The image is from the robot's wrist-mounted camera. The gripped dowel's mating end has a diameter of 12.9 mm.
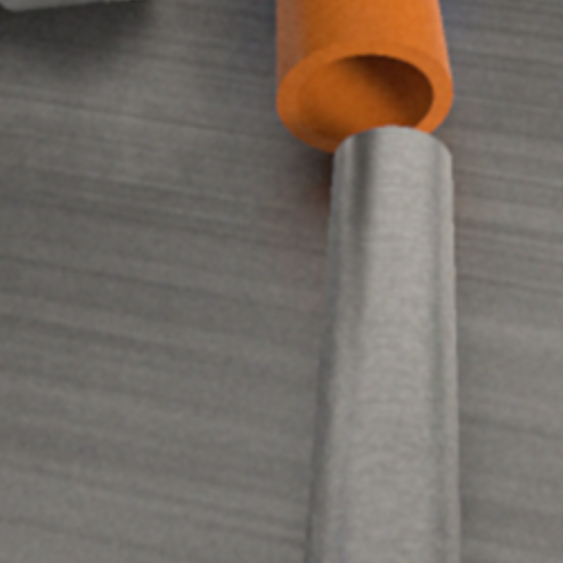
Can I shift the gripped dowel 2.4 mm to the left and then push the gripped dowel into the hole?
No. Swing the gripped dowel's back end 6° to the right, pivoting on its leading end. Then make that move, and slide it straight in.
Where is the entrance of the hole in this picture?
(365, 101)
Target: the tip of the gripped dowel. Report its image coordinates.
(392, 162)
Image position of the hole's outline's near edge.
(360, 54)
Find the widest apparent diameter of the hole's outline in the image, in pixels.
138
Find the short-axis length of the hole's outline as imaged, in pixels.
89
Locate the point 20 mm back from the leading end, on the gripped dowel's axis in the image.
(388, 334)
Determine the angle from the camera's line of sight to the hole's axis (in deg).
50
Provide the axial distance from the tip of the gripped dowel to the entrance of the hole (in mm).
9.8
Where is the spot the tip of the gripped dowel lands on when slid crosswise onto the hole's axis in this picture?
(371, 169)
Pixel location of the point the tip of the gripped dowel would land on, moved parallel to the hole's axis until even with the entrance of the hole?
(385, 94)
